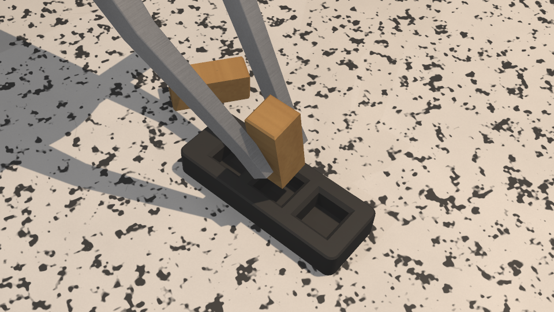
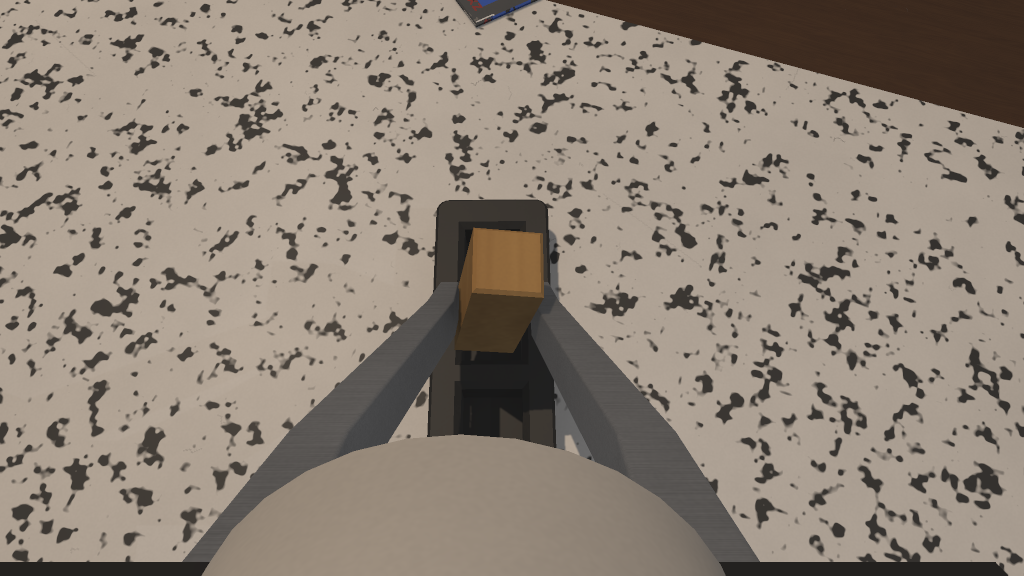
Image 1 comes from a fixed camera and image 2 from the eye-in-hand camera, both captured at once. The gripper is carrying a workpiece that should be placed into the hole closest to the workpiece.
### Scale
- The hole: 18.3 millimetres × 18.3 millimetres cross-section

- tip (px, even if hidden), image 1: [280, 168]
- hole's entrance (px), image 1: [278, 182]
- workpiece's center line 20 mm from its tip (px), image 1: [276, 145]
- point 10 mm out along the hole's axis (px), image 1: [279, 169]
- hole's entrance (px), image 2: [492, 330]
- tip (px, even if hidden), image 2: [483, 324]
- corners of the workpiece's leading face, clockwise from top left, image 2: [458, 298], [509, 302], [509, 350], [457, 347]
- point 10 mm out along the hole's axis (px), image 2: [491, 317]
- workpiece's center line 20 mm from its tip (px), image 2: [493, 299]
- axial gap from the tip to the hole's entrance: 0.0080 m
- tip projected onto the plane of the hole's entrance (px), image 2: [484, 334]
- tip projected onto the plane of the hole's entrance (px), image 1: [279, 177]

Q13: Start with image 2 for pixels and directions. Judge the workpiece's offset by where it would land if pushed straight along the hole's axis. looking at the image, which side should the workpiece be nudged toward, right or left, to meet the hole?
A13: right

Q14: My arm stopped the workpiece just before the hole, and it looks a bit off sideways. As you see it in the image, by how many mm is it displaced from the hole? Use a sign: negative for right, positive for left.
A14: +2.3 mm

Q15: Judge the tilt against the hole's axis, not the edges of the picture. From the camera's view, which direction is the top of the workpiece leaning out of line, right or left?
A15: Right

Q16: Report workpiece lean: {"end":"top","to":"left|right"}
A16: {"end":"top","to":"right"}

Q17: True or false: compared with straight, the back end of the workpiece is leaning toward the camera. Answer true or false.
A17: true
